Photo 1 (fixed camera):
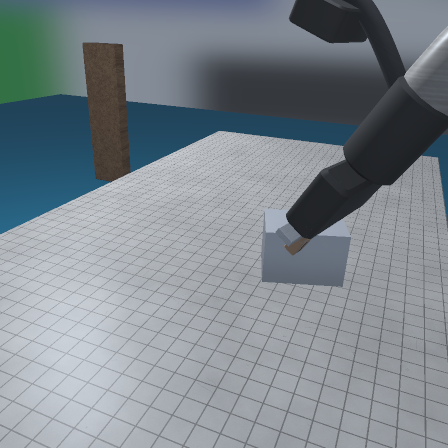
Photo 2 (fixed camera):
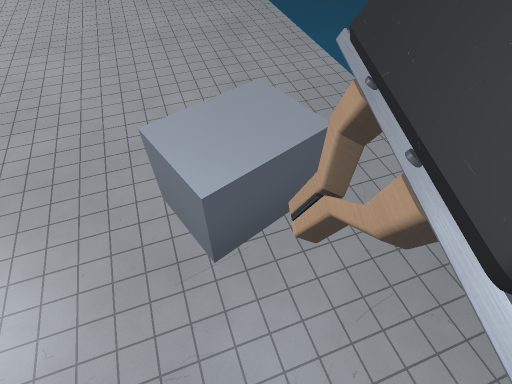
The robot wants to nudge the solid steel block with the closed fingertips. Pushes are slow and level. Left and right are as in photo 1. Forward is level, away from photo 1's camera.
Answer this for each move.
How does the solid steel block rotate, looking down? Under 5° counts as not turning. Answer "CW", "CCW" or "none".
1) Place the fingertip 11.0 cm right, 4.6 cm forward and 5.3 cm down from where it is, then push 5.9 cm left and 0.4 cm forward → CW
